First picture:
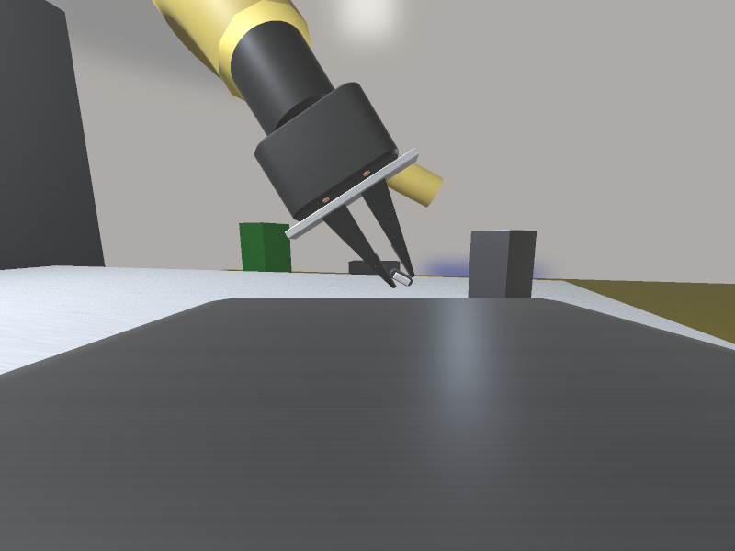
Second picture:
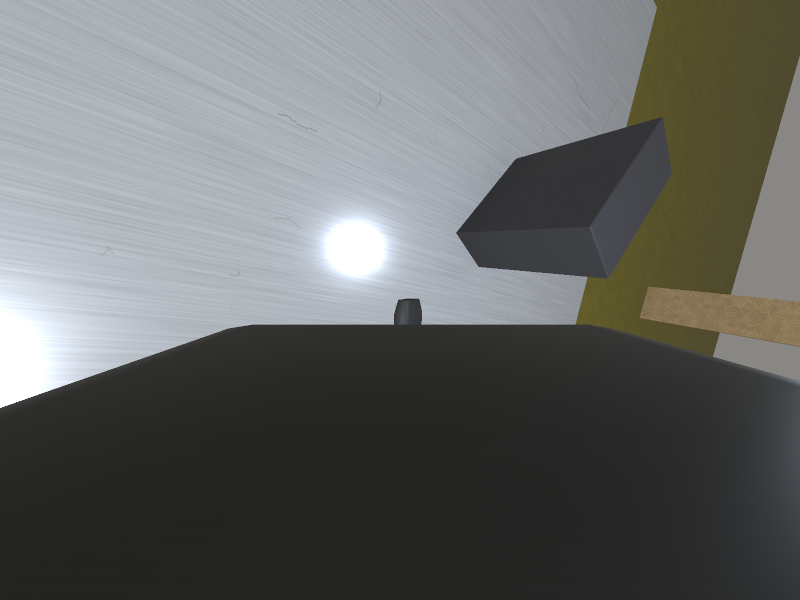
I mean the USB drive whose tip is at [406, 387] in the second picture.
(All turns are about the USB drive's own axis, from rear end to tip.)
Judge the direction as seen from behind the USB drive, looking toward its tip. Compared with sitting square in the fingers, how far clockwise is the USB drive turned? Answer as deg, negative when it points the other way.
30.2
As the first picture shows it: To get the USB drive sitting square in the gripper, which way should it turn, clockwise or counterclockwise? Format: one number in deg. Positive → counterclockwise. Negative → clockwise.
-30.2
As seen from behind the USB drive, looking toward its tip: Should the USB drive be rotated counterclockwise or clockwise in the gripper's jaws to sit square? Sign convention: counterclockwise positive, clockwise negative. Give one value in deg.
30.2
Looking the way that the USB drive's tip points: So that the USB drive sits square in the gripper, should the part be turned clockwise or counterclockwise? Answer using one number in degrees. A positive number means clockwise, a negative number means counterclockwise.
-30.2
